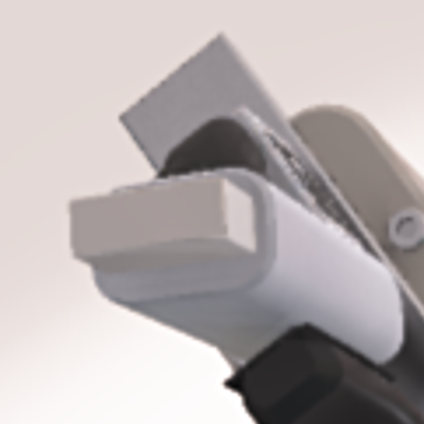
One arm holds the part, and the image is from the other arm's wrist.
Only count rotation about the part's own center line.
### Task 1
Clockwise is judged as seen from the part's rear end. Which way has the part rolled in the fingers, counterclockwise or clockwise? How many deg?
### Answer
31.6 degrees counterclockwise
